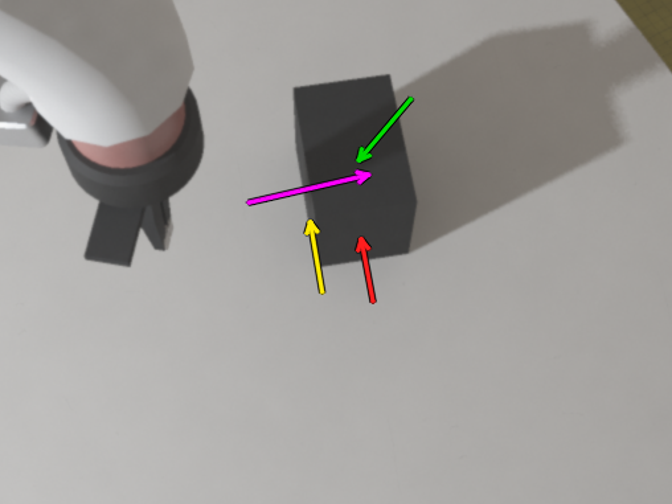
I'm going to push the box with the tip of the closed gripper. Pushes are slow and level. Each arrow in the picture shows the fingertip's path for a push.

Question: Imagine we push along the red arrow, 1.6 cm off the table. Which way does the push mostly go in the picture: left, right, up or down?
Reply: up

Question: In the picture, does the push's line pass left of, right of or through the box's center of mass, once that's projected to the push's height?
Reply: Through it

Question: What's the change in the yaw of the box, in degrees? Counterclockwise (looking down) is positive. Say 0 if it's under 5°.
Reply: 0
